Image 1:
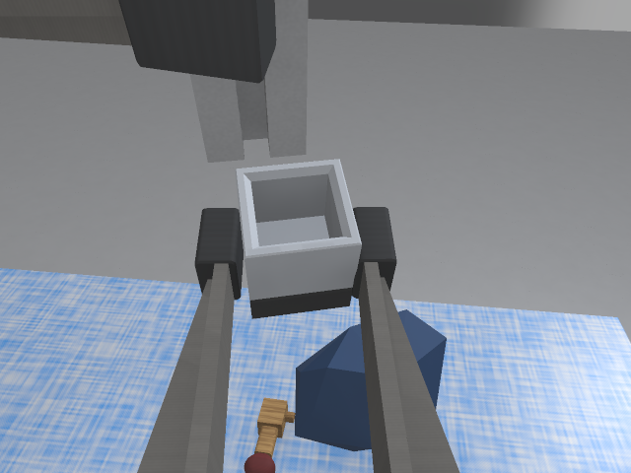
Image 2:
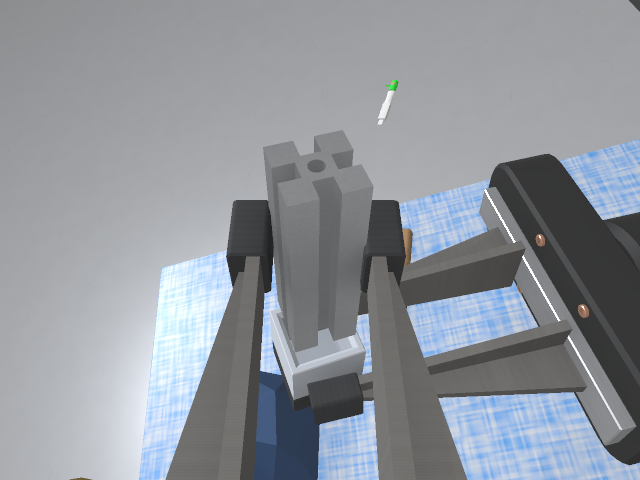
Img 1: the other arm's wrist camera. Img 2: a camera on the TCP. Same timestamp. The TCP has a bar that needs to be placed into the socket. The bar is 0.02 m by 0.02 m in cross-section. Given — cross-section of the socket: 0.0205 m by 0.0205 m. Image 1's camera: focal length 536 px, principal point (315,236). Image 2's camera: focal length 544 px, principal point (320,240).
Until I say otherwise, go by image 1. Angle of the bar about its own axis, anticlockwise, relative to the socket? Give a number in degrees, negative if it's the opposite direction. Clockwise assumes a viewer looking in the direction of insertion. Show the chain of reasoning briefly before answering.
Across its tip, its midline runs from (206,128) to (300,121)
Matched to the socket, that would run from (206,129) to (300,120)
So it's rolled about 2° clockwise
Final answer: -2
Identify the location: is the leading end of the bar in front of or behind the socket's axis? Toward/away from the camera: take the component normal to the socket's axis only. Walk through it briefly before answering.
Image 1: tip at (253,124), socket at (295,204)
Image 2: tip at (315,317), socket at (316,330)
Let g be the gap along the axis, d the offset away from image 1's camera, and s the offset to the right in image 1
s ≈ -9.0 mm
In image 1 it looks 16.9 mm out along the axis: 0.62 g + 0.78 d + 0.04 s = 16.9
In image 2 it looks -0.3 mm across the axis (right is positive): -0.97 d - 0.26 s = -0.3
Solving: g = 24.4 mm, d = 2.7 mm
Final answer: behind
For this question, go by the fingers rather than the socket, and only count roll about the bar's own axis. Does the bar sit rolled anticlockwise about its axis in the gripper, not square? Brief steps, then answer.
Across its tip, its midline runs from (206,128) to (300,121)
Square in the fingers, that would run from (208,118) to (299,131)
So it's rolled about 18° anticlockwise
Final answer: yes
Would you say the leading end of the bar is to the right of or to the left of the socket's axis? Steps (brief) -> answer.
Tip at (253,124), socket at (295,204)
Gap along the axis ≈ 24.4 mm
Pushed straight in, it lands at (259,196)
Its miss has a component of 36.0 px to the left
Scale that way ≈ 4.0 px/mm
Offset = 36.0 / 4.0 = 9.0 mm
Final answer: left
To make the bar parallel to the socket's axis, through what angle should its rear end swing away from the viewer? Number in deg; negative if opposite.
-1
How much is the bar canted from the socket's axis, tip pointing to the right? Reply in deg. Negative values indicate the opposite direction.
+1
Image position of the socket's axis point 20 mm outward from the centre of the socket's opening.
(296,147)
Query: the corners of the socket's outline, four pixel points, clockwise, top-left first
(250,177), (328,169), (343,232), (258,242)
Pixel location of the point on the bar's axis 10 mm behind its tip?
(250,87)
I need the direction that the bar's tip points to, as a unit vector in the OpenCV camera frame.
[-0.02, 0.58, 0.82]
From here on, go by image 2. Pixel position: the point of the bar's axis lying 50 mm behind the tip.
(316,215)
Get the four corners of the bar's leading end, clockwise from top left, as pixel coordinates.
(277,300), (334,284), (355,334), (295,352)
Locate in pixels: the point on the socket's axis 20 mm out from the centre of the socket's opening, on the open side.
(317,300)
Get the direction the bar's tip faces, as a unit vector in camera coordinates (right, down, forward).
[-0.01, 0.62, 0.78]
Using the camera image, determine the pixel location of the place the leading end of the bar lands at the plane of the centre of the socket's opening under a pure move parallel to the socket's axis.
(315,353)
